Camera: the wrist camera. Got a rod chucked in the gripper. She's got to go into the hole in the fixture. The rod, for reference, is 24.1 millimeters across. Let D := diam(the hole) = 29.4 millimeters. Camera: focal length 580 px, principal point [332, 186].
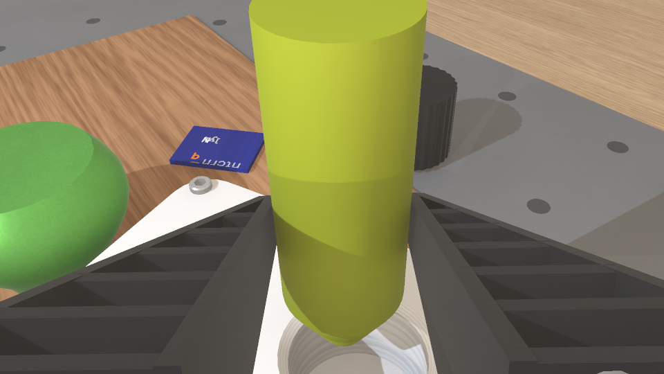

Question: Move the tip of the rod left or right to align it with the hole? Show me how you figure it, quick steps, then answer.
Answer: Tip at [343, 329], hole at [358, 352]
Gap along the axis ≈ 0.2 mm
Pushed straight in, it lands at [343, 329]
Its miss has a component of 14.0 px left
Scale that way ≈ 4.75 px/mm
Offset = 14.0 / 4.75 = 2.9 mm
Answer: Right

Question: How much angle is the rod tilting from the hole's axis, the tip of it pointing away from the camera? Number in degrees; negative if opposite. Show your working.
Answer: Tip at [343, 329]
50 mm back along its center line: [340, 136]
If it were straight, that would be at [340, 136]
The difference has a component of 0.0 px toward the camera
At about 3.57 px/mm, that's 0.0 / 3.57 = 0.0 mm
Its back end leans asin(0.0 / 50) = 0° that way
Answer: 0

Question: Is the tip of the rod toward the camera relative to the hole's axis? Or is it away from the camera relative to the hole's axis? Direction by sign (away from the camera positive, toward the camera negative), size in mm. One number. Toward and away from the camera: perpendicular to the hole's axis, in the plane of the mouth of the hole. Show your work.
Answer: Tip at [343, 329], hole at [358, 352]
Gap along the axis ≈ 0.2 mm
Pushed straight in, it lands at [343, 329]
Its miss has a component of 22.2 px away from the camera
Scale that way ≈ 4.0 px/mm
Offset = 22.2 / 4.0 = 5.6 mm
Answer: 5.6
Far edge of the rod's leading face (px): [343, 313]
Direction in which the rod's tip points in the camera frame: [0.02, 0.77, 0.64]
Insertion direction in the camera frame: [0.02, 0.77, 0.64]
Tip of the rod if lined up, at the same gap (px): [358, 351]
